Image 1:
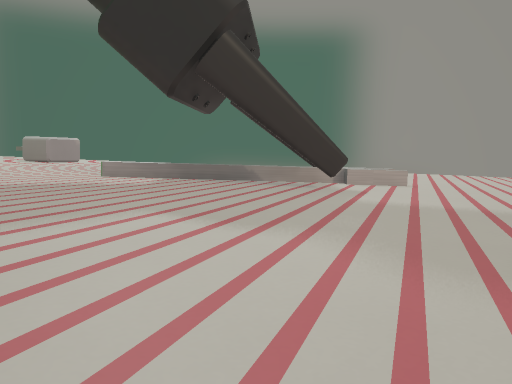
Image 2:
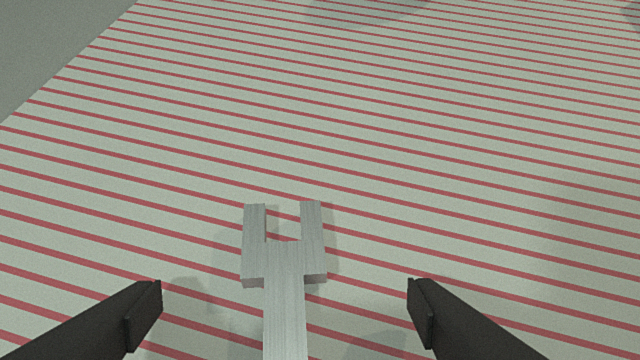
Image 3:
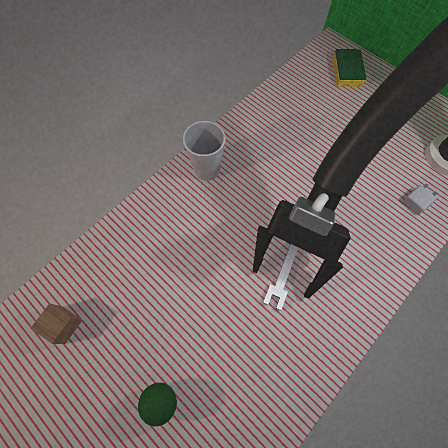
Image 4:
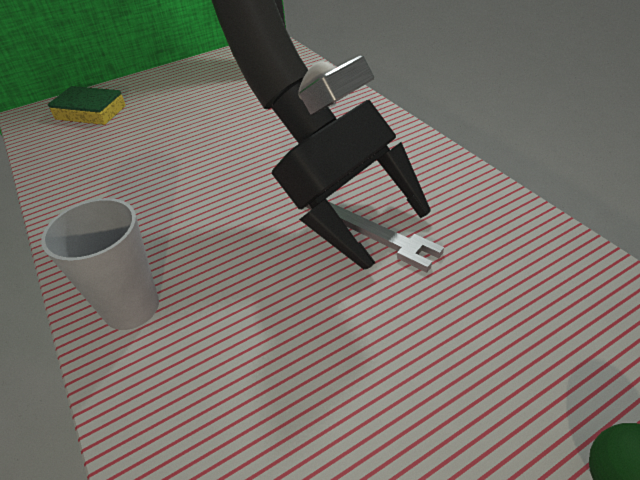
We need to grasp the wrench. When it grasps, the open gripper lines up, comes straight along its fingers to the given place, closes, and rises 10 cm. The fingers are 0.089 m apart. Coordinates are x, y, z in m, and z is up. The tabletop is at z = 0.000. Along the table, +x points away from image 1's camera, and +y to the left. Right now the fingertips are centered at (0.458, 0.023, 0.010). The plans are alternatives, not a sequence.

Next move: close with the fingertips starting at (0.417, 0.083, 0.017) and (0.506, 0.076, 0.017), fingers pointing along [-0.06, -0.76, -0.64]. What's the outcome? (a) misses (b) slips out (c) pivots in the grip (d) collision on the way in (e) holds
a

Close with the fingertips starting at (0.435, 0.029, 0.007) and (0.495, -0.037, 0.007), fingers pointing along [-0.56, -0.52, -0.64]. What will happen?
It slips out of the fingers as they lift.

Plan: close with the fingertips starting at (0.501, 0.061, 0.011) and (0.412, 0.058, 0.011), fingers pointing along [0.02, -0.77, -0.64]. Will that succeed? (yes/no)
yes

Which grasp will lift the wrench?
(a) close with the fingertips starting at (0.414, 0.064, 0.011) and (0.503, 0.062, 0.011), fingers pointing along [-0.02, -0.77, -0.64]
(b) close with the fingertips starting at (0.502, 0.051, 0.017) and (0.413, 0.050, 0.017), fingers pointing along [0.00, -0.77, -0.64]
(a)

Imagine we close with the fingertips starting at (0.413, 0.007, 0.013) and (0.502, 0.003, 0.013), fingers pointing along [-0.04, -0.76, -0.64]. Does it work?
No

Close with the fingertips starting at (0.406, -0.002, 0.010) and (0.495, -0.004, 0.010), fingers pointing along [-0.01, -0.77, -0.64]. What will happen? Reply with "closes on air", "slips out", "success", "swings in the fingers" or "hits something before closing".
success

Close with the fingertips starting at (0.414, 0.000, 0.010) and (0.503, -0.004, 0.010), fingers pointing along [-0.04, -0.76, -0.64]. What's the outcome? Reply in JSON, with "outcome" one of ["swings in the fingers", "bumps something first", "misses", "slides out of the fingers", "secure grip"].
{"outcome": "secure grip"}
